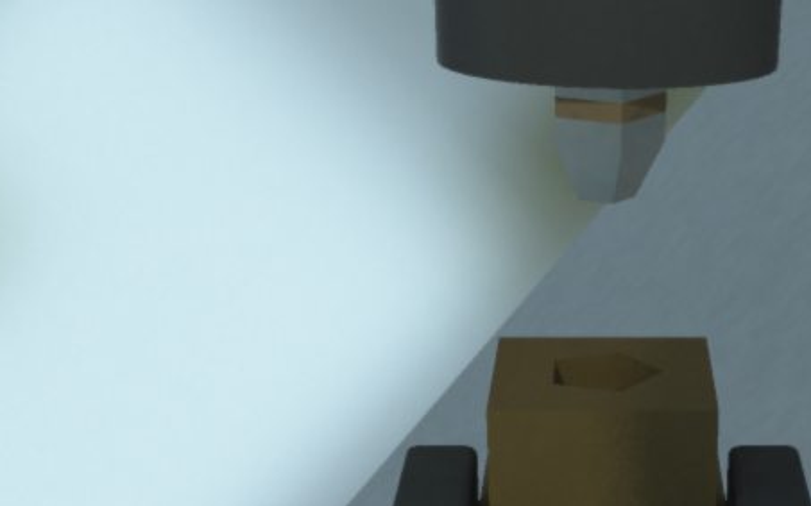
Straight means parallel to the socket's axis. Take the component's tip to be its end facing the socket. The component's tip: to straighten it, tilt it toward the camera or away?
Toward, by 2°.
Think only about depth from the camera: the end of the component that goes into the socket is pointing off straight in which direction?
Away from the camera
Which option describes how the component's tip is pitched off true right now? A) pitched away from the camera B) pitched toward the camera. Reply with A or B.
A
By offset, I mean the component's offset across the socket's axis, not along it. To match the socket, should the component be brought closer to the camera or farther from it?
Farther
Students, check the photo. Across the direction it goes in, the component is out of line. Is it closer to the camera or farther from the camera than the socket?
Closer
